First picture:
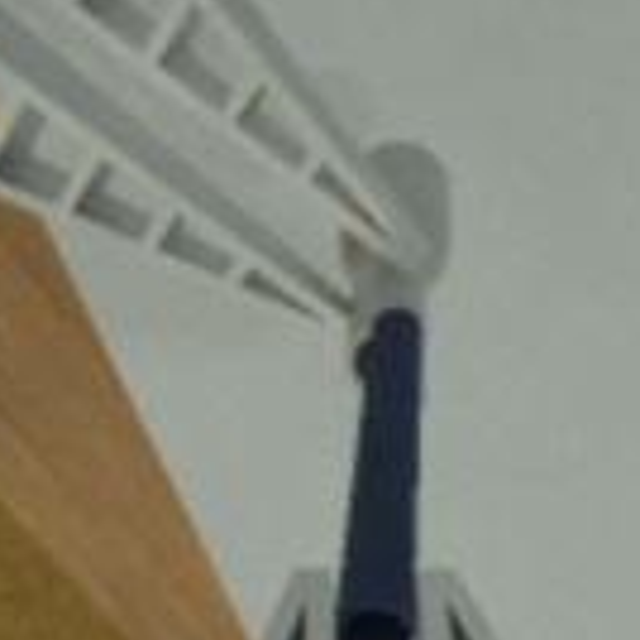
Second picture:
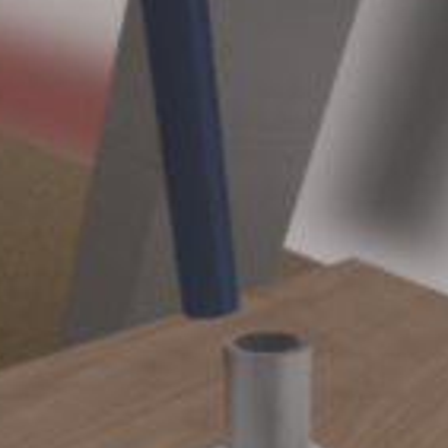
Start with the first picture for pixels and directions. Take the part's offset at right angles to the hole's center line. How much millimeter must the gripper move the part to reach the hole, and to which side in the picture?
2 mm to the left

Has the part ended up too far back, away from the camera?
No

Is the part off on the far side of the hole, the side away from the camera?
No

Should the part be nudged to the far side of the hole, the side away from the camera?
Yes

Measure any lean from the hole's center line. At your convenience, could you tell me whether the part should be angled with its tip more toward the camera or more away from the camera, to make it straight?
Toward
